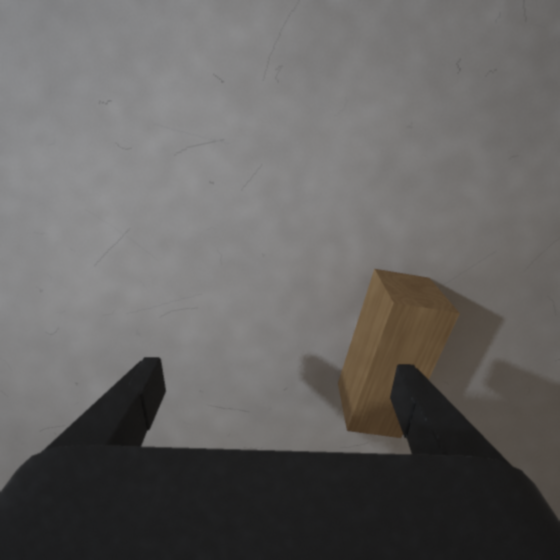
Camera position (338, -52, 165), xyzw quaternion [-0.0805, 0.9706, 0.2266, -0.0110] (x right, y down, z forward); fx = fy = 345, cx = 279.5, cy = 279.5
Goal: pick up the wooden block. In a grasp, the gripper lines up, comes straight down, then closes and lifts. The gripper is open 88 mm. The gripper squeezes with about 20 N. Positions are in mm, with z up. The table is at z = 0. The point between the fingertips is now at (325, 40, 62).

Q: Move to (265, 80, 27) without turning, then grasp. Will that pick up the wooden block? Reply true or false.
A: true

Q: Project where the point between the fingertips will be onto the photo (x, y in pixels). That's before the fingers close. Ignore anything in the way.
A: (378, 405)
